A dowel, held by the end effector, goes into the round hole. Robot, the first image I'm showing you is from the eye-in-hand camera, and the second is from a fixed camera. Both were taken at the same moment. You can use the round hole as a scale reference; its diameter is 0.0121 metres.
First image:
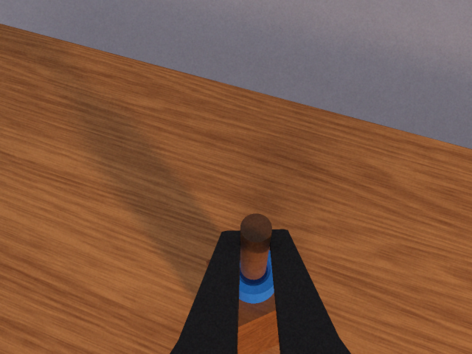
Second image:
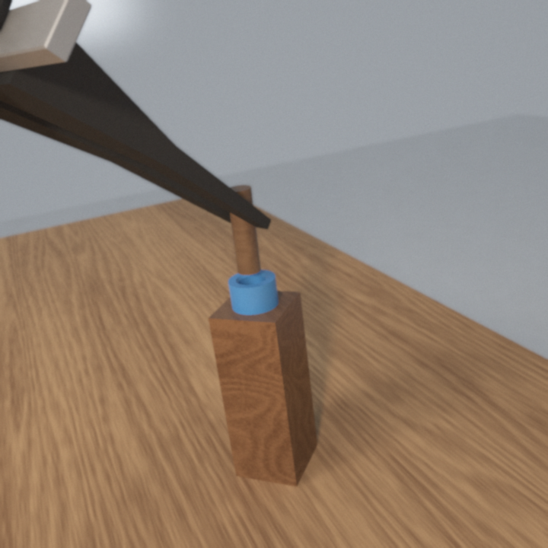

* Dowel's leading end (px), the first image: [253, 267]
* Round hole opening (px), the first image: [253, 268]
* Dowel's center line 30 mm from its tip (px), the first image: [255, 237]
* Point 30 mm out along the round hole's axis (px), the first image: [253, 240]
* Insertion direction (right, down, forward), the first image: [0.04, 0.52, 0.85]
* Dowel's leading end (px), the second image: [249, 270]
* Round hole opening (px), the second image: [251, 278]
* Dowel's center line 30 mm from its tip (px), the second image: [241, 206]
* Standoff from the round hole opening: 4 mm
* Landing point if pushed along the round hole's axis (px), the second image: [250, 279]
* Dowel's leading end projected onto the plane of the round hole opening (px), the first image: [253, 270]
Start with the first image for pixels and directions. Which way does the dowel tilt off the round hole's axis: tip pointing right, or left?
Left
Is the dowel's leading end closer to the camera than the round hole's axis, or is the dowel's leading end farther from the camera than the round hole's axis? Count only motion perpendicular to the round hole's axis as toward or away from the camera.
Closer
